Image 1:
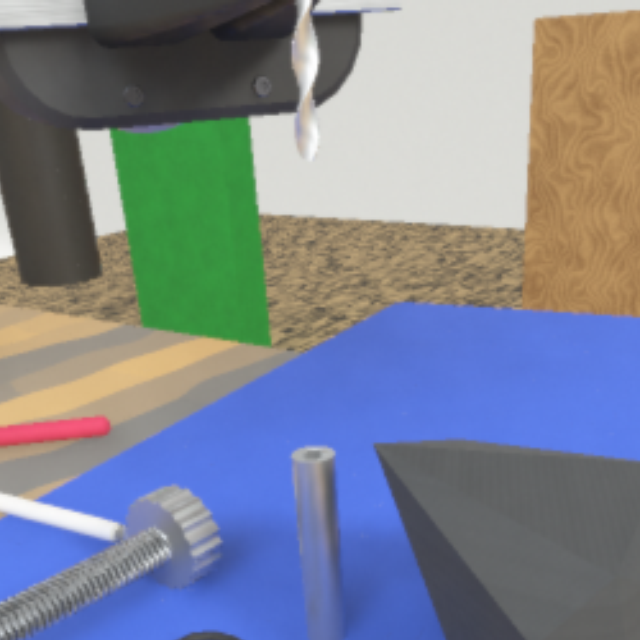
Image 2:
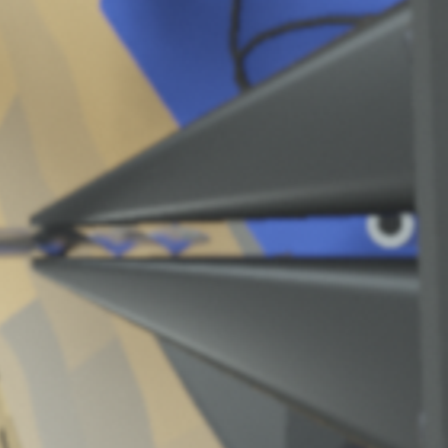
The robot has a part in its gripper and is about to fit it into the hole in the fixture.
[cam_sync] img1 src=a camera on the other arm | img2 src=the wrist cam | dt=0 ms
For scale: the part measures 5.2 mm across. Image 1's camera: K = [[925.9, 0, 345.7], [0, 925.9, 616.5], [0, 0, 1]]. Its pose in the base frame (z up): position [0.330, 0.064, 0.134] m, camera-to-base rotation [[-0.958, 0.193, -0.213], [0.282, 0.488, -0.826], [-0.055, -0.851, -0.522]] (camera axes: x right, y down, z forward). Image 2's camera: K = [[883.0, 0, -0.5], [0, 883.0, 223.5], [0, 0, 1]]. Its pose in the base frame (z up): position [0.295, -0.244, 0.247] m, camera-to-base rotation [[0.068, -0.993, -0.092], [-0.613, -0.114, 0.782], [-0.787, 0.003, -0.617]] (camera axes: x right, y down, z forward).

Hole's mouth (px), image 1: (313, 454)
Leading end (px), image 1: (307, 157)
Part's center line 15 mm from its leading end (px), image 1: (305, 72)
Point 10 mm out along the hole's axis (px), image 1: (309, 413)
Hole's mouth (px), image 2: (389, 223)
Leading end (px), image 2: (201, 239)
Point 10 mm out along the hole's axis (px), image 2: (366, 223)
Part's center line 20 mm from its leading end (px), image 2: (116, 241)
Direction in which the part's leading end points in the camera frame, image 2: [0.86, 0.00, 0.51]
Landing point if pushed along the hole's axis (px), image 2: (378, 236)
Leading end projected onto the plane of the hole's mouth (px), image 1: (328, 455)

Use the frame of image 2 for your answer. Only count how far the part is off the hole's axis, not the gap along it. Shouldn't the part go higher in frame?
Yes

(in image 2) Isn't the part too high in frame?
No

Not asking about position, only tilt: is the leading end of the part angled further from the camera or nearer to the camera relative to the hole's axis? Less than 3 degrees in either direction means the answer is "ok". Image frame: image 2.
Nearer

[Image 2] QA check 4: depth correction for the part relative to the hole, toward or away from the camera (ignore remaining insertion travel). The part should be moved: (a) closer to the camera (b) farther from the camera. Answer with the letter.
a

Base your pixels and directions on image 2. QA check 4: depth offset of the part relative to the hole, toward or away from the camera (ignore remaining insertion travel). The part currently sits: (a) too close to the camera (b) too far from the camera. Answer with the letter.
b
